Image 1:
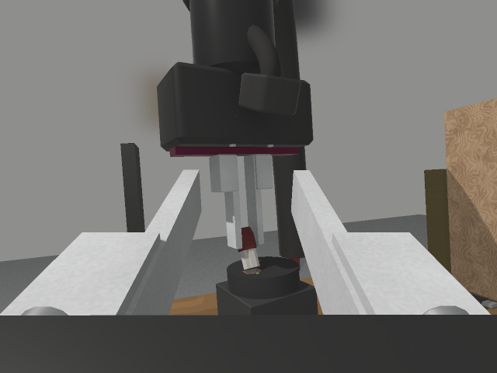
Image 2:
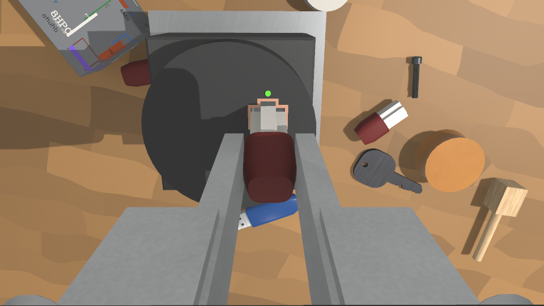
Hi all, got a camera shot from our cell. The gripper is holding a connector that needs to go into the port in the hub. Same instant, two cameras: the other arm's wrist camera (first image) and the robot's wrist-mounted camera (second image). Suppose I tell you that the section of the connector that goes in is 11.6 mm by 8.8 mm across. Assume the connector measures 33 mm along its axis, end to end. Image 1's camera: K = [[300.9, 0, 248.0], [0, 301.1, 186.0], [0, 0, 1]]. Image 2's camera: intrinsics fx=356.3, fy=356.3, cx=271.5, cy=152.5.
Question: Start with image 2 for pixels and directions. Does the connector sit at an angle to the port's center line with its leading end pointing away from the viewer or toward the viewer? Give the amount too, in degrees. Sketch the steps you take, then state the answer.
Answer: Leading end at (268, 119)
30 mm back along its center line: (270, 181)
If it were straight, that would be at (268, 150)
The difference has a component of 34.3 px away from the viewer
At about 3.4 px/mm, that's 34.3 / 3.4 = 10.1 mm
Its back end leans asin(10.1 / 30) = 20° that way, so its leading end points toward the viewer
Final answer: Toward, 20°
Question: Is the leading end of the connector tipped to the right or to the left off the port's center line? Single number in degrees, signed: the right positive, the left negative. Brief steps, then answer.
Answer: Leading end at (268, 119)
30 mm back along its center line: (270, 181)
If it were straight, that would be at (268, 150)
The difference has a component of 0.9 px to the right
At about 3.7 px/mm, that's 0.9 / 3.7 = 0.2 mm
Its back end leans asin(0.2 / 30) = 0° that way
Final answer: 0
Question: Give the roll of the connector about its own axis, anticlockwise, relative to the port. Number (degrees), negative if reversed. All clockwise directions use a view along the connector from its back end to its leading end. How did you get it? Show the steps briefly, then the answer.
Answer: Across its leading end, its midline runs from (251, 119) to (285, 119)
Matched to the port, that would run from (251, 119) to (285, 119)
So it's rolled about 0°
Final answer: 0
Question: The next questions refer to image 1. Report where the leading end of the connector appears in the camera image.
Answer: (252, 267)
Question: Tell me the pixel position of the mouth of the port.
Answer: (252, 271)
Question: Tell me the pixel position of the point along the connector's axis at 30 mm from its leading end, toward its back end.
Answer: (243, 232)
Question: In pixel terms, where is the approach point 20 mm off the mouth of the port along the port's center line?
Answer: (250, 246)
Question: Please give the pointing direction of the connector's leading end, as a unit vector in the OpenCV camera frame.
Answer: [0.24, 0.94, -0.26]
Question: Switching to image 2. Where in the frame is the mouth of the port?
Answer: (267, 117)
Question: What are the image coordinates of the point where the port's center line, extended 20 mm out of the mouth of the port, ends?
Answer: (268, 135)
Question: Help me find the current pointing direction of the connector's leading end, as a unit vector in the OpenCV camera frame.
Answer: [-0.03, -0.65, 0.76]
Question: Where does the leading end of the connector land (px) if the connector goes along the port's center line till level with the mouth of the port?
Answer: (268, 117)
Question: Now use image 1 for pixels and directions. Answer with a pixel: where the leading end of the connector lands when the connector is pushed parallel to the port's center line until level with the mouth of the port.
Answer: (252, 271)
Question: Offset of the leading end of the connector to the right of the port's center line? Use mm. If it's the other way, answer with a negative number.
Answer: 0.0
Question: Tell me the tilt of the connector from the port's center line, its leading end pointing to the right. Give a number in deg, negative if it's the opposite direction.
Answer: 10
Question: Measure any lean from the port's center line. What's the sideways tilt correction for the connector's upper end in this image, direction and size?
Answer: Right, 10°
